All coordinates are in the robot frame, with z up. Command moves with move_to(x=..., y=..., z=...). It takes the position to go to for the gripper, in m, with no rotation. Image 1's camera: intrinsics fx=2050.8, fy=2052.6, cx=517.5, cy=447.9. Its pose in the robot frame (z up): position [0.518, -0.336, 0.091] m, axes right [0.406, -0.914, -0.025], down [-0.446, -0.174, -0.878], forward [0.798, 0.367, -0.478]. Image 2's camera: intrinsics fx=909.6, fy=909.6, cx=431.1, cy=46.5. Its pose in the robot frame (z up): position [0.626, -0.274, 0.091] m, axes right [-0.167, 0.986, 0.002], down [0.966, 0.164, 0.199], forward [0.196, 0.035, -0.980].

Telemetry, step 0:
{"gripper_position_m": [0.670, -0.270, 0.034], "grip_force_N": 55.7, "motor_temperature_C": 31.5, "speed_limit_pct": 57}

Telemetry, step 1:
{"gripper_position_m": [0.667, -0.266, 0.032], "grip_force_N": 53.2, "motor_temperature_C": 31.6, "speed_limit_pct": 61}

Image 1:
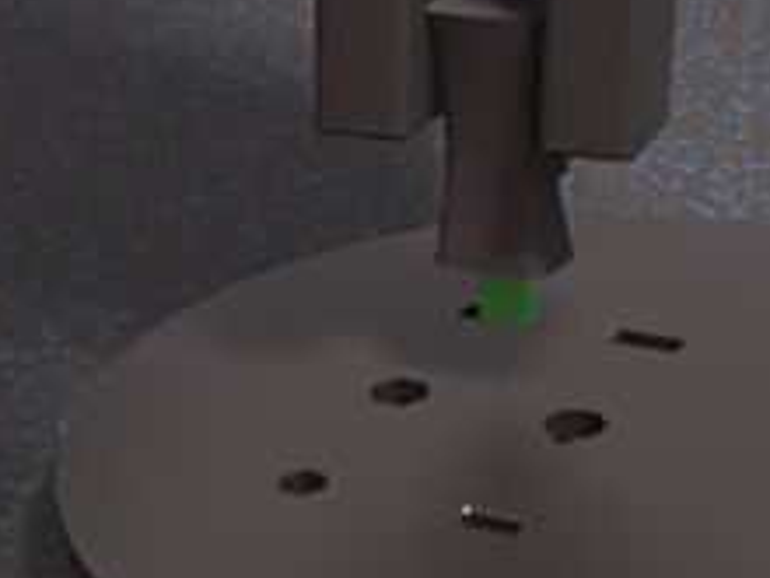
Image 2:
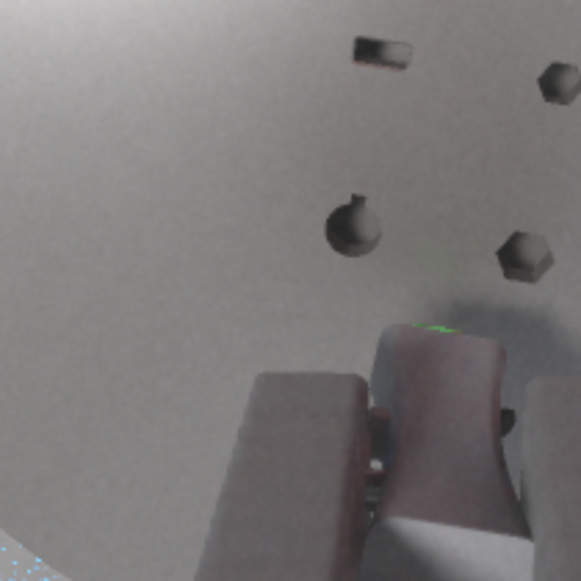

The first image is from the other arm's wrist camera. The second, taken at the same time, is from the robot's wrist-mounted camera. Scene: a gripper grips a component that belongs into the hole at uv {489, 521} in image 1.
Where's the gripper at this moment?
[0.667, -0.266, 0.032]

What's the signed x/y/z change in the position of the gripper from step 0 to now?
[-0.003, 0.004, -0.002]

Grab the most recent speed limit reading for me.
61%
